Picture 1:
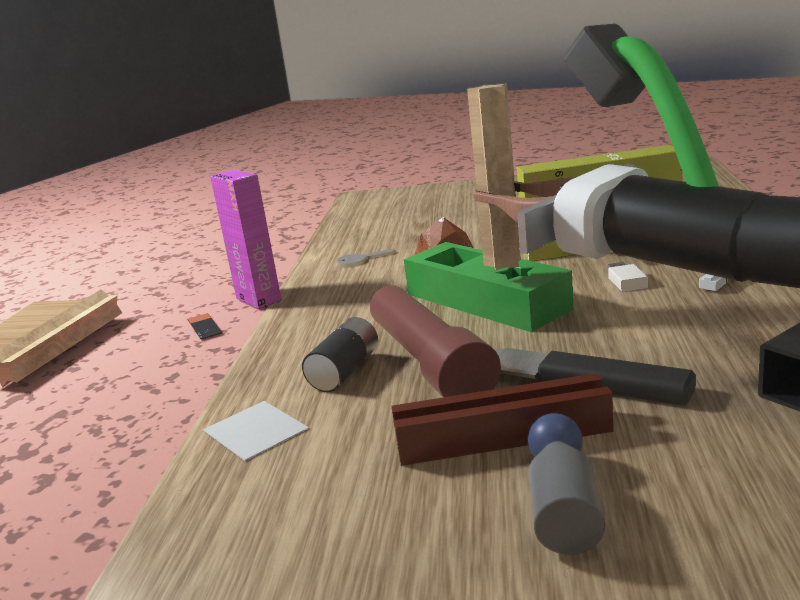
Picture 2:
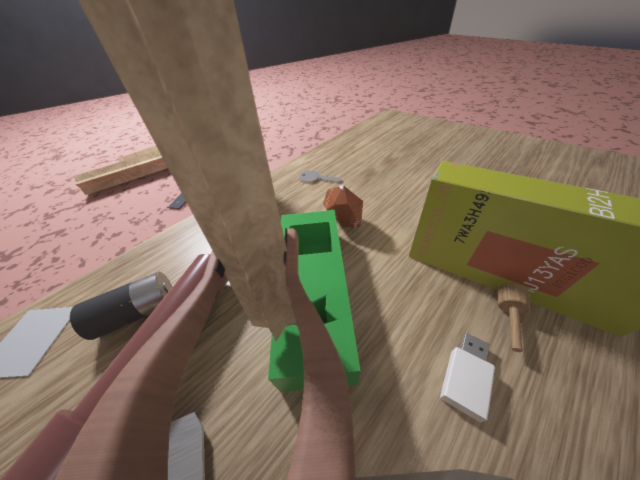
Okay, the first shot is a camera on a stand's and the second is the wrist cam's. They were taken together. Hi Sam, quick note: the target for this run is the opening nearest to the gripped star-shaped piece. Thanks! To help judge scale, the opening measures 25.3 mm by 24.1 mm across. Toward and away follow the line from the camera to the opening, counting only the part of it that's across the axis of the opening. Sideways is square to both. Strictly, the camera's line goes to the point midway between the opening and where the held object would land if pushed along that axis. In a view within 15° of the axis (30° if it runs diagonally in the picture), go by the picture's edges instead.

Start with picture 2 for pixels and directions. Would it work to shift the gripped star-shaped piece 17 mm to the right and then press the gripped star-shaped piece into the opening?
Not yet. Swing the gripped star-shaped piece's back end 2.8° to the left, pivoting on its leading end. Then make that move, and push it straight in.
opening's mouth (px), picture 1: (516, 271)
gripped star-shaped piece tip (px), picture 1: (503, 264)
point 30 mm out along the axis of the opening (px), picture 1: (513, 228)
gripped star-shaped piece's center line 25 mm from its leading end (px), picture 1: (500, 226)
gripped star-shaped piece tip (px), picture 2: (278, 316)
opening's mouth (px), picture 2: (313, 314)
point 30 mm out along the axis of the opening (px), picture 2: (306, 284)
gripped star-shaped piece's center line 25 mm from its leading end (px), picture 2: (267, 287)
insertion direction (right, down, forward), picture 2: [0.08, 0.69, 0.72]
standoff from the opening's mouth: 12 mm
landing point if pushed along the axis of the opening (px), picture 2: (282, 326)
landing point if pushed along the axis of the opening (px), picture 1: (505, 281)
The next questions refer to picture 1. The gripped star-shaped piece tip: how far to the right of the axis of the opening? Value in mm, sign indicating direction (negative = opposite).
-8
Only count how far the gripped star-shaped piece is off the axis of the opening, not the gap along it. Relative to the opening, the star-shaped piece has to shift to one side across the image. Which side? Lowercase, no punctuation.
right
